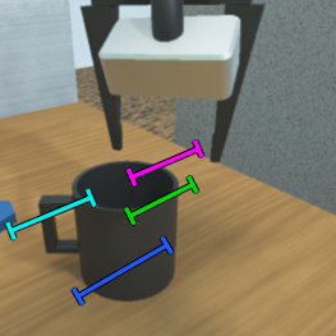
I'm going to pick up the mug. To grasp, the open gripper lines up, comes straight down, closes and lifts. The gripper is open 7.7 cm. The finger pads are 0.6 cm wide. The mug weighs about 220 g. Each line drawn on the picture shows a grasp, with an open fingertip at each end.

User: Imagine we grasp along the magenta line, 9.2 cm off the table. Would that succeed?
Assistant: No.
